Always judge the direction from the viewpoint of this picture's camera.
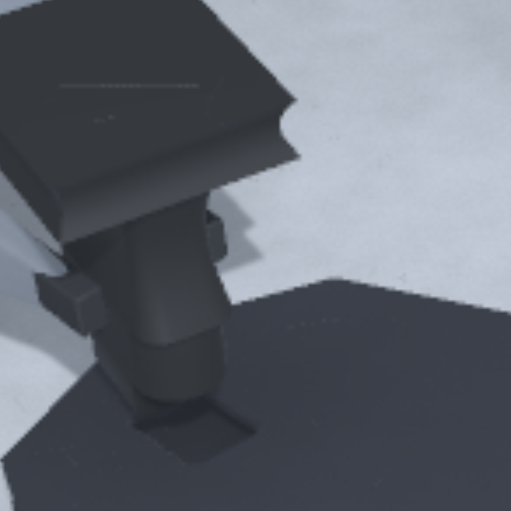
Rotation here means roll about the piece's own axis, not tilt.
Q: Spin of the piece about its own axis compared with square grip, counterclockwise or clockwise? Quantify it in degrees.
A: 11° clockwise
